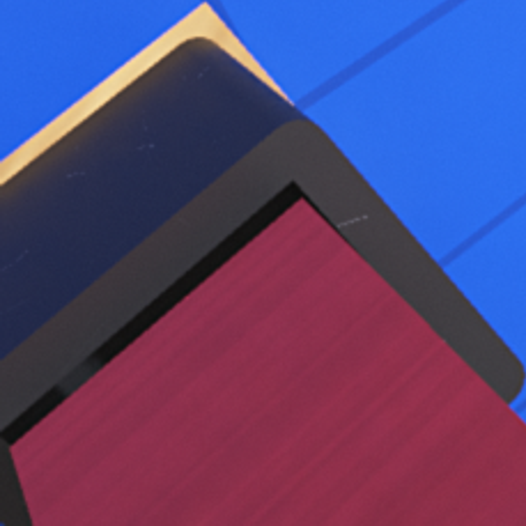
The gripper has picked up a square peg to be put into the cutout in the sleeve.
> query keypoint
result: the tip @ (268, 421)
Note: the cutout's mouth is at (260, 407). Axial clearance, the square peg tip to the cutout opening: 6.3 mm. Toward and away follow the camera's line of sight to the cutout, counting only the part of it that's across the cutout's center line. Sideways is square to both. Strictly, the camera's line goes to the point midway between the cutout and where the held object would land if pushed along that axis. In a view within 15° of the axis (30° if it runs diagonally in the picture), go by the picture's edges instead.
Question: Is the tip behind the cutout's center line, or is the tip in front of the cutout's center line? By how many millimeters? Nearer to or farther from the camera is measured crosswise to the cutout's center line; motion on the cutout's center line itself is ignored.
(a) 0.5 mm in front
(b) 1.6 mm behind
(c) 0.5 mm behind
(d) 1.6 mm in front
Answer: d
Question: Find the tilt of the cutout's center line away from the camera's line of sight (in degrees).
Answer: 31°
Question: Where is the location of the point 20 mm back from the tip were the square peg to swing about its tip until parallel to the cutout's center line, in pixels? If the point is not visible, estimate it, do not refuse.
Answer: (323, 503)
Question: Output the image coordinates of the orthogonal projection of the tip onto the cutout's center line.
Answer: (276, 429)
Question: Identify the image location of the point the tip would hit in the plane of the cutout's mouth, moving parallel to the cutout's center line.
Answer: (253, 399)
